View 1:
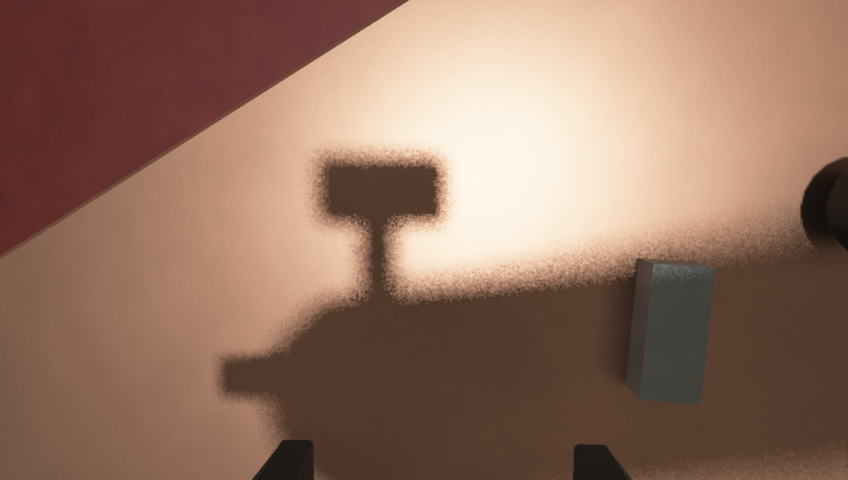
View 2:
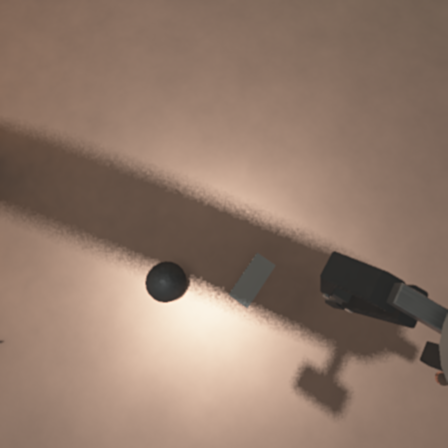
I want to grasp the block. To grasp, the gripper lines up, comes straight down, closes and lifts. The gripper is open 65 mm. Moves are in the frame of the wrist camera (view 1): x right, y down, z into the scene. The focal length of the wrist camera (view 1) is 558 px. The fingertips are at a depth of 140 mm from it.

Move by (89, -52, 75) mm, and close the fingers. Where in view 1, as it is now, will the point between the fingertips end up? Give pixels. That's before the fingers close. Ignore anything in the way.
(666, 254)

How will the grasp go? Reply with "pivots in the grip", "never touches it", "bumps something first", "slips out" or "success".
success
